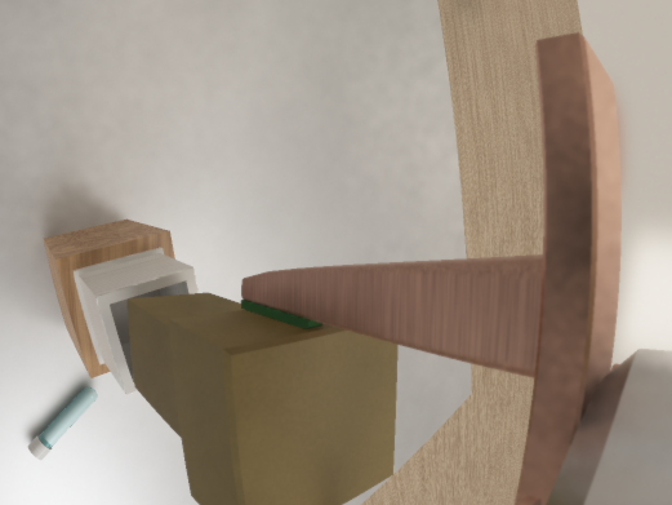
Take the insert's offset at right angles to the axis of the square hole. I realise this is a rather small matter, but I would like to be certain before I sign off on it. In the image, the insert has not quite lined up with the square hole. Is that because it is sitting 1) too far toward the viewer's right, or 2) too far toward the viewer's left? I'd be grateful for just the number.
1
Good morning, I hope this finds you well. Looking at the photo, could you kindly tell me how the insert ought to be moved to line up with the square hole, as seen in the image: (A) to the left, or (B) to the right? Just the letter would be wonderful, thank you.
A
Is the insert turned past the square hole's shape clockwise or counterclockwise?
clockwise
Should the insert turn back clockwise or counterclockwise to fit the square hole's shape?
counterclockwise
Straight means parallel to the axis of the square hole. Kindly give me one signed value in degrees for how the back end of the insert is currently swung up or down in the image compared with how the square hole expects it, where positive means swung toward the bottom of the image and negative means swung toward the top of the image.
-4°
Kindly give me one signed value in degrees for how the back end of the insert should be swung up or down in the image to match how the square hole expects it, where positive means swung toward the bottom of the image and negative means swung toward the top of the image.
+4°
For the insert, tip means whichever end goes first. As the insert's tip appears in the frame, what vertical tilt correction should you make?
Tip tilted up
